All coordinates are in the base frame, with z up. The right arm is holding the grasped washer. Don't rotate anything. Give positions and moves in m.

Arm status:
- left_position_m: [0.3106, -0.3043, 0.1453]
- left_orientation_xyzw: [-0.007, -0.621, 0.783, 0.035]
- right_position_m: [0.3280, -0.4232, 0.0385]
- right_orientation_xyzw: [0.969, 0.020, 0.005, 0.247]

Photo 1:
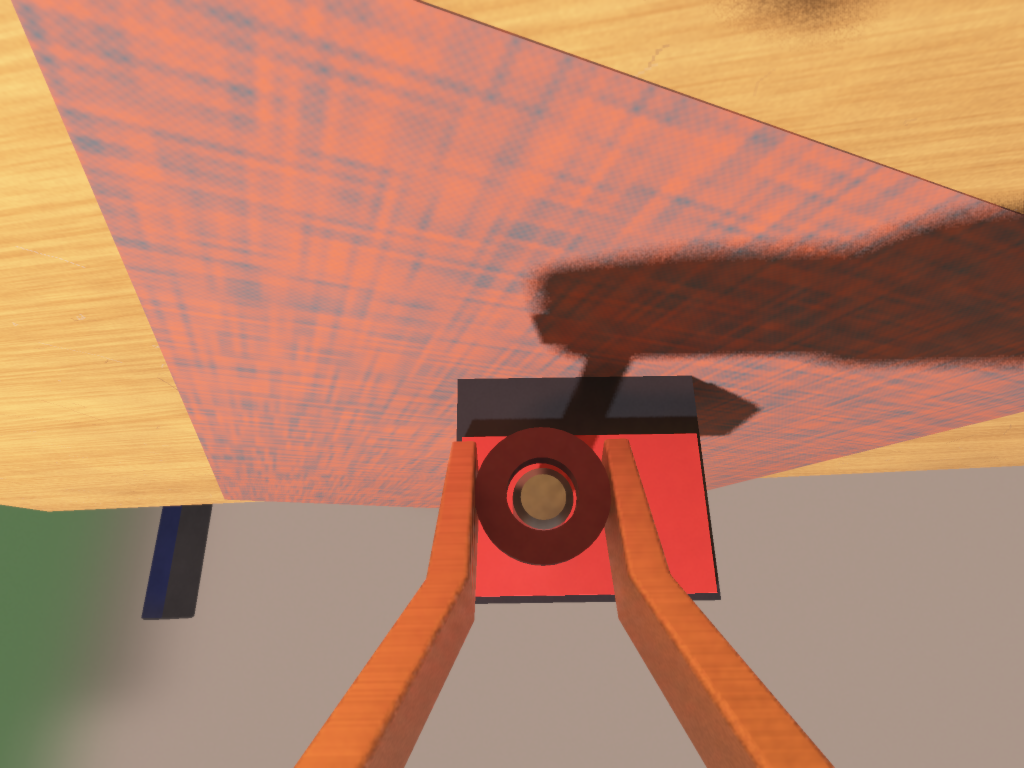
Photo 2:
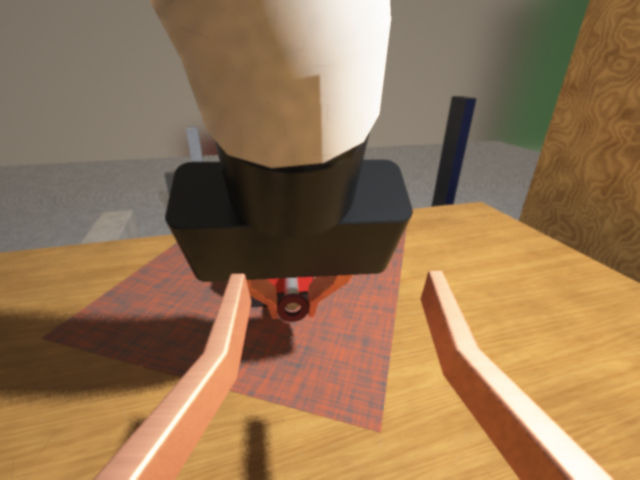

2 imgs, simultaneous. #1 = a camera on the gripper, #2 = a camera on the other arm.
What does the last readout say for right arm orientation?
[0.969, 0.020, 0.005, 0.247]
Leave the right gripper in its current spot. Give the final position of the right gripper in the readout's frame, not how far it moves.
[0.3280, -0.4232, 0.0385]
